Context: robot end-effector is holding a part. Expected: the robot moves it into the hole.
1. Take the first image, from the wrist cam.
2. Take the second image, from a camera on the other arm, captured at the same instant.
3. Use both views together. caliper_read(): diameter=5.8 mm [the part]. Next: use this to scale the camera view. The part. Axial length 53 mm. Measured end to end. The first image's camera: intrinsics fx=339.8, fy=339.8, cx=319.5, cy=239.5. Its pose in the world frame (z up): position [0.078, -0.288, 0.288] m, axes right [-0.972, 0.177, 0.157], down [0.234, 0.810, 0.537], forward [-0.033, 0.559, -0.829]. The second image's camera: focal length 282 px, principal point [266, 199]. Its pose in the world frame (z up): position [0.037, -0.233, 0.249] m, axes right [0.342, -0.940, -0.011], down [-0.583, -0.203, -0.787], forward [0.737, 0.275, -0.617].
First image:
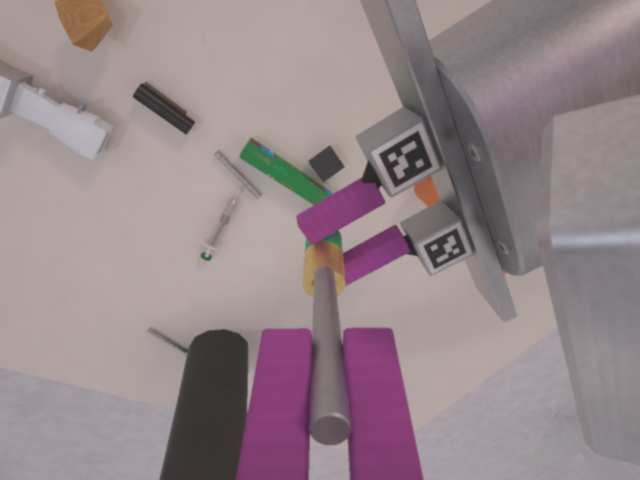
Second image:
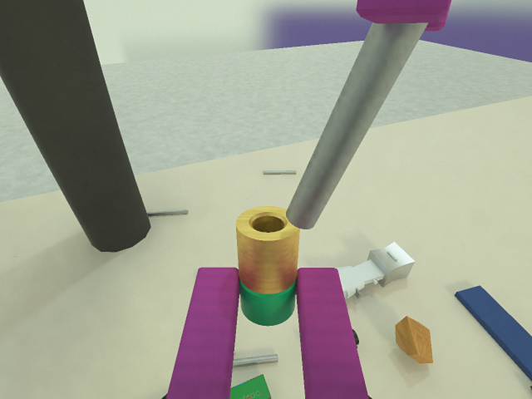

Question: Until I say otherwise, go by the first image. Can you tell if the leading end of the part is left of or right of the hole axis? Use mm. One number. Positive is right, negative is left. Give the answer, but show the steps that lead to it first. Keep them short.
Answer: Leading end at [324, 274], hole at [323, 285]
Gap along the axis ≈ 2.8 mm
Pushed straight in, it lands at [324, 268]
Its miss has a component of 0.5 px right
Scale that way ≈ 3.35 px/mm
Offset = 0.5 / 3.35 = 0.1 mm
Final answer: 0.1
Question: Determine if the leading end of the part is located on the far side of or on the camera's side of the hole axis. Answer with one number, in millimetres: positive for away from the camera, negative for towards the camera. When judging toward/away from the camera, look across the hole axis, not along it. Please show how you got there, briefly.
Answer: The first image: leading end at [324, 274], hole at [323, 285]
The second image: leading end at [300, 219], hole at [268, 221]
Let g be the gap along the axis, d the offset away from the first image's camera, and s the offset to the right in the first image
s ≈ 0.1 mm
In the first image it looks -2.9 mm out along the axis: 0.71 g + 0.7 d = -2.9
In the second image it looks 6.0 mm across the axis (right is positive): -0.88 d - 0.48 s = 6.0
Solving: g = 2.7 mm, d = -6.9 mm
Final answer: -6.9
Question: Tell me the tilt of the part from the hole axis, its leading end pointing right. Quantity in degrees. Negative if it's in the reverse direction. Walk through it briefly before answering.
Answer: Leading end at [324, 274]
50 mm back along its center line: [329, 413]
If it were straight, that would be at [325, 479]
The difference has a component of 4.0 px right
At about 6.35 px/mm, that's 4.0 / 6.35 = 0.6 mm
Its tail end leans asin(0.6 / 50) = 1° that way, so its leading end points left
Final answer: -1
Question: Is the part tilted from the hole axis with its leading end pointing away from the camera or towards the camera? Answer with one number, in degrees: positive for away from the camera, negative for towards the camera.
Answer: 20
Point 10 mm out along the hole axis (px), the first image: [324, 310]
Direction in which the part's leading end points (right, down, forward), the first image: [0.00, -0.31, 0.95]
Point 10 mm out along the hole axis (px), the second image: [268, 176]
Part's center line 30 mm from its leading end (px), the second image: [386, 48]
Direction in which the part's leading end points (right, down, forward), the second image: [-0.29, 0.75, 0.59]
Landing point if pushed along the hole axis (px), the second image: [299, 231]
